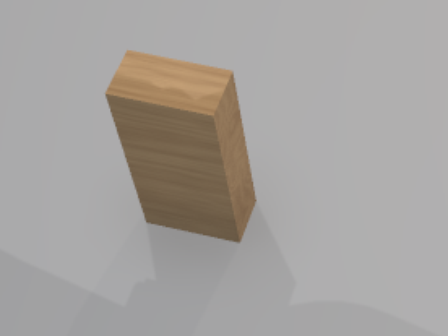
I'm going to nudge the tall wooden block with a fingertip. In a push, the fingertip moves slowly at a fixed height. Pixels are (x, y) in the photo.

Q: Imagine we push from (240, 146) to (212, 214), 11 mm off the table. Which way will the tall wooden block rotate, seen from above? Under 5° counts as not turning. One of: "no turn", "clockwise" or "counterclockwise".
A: clockwise

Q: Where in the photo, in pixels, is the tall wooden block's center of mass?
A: (186, 151)
